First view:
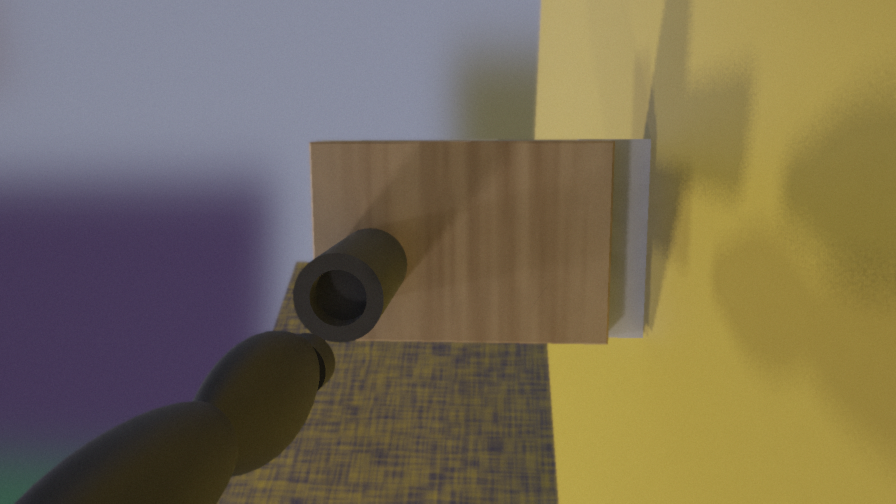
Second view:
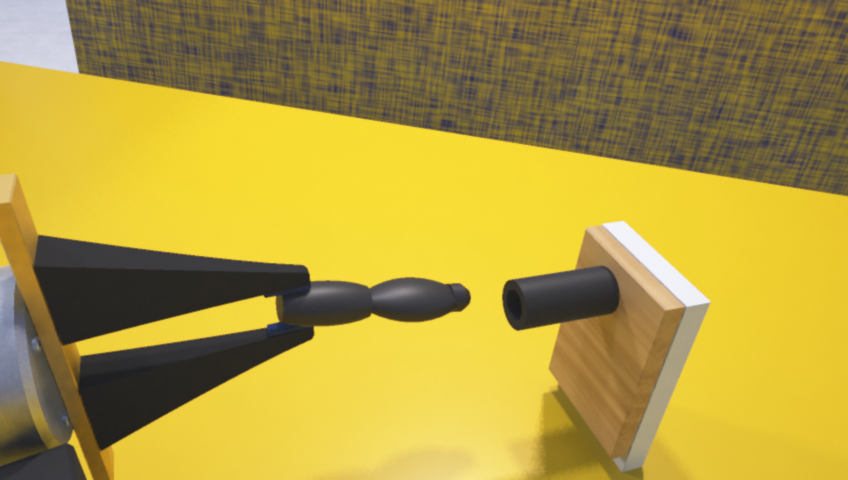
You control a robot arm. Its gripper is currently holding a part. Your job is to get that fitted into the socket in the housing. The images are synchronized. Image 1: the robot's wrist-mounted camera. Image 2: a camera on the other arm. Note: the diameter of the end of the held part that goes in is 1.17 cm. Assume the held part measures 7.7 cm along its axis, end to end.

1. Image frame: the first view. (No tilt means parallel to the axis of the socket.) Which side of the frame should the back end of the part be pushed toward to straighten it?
Right
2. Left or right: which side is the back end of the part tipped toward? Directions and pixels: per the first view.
Left
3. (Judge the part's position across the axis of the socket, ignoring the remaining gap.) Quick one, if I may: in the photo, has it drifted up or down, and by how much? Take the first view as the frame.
Down, 8.1 mm
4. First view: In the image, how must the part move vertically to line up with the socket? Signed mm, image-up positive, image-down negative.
+8.1 mm
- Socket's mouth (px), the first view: (338, 298)
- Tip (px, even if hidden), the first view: (314, 355)
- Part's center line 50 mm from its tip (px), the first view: (176, 464)
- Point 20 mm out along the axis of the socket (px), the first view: (316, 320)
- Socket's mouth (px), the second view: (514, 305)
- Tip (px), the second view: (466, 297)
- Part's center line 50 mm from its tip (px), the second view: (350, 302)
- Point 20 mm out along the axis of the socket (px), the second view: (469, 312)
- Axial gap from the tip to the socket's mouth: 17.8 mm
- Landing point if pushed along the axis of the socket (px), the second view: (505, 290)
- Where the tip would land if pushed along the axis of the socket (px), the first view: (333, 332)
